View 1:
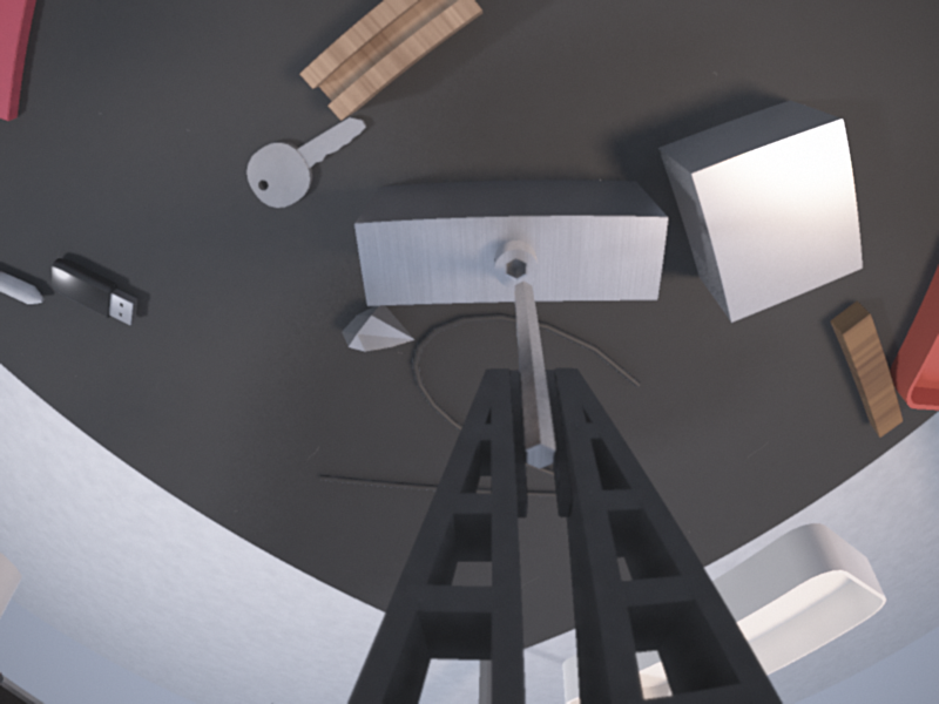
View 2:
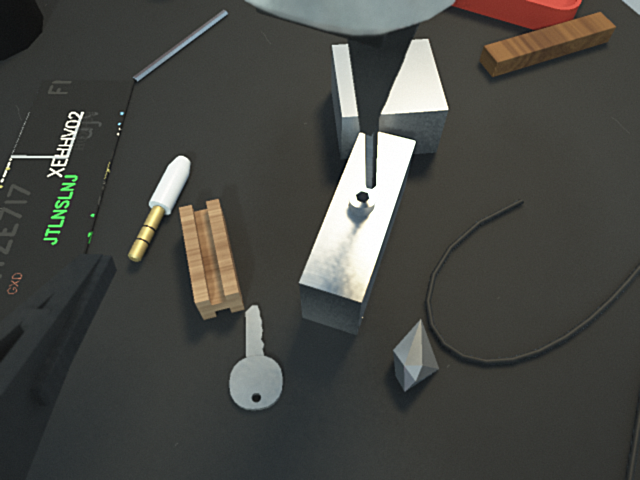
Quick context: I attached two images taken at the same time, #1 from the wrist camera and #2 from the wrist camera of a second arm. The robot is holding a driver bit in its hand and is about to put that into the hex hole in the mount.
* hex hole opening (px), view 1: (516, 269)
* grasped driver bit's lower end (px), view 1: (523, 289)
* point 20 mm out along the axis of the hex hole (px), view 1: (519, 306)
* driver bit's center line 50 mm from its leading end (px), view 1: (535, 407)
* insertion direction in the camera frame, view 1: [0.03, -0.57, 0.82]
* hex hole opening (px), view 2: (362, 196)
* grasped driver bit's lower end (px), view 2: (370, 185)
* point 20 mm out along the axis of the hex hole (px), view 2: (365, 166)
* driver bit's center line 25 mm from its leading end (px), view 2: (371, 144)
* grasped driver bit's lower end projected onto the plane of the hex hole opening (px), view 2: (369, 195)
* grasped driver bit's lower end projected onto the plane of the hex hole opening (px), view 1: (521, 277)

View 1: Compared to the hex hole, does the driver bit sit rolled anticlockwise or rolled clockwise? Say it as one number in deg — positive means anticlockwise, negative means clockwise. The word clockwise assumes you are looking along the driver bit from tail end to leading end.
-1.3

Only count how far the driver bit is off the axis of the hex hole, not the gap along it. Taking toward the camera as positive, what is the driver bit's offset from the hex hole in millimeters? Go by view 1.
-3 mm

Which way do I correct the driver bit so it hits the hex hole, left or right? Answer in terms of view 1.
left

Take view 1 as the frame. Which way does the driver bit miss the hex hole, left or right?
right

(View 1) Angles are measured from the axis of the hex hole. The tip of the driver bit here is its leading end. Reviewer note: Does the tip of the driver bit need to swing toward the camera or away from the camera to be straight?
The tip needs to swing 3.6° toward the camera.

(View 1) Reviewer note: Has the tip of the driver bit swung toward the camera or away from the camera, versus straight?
The tip has swung 3.6° away from the camera.
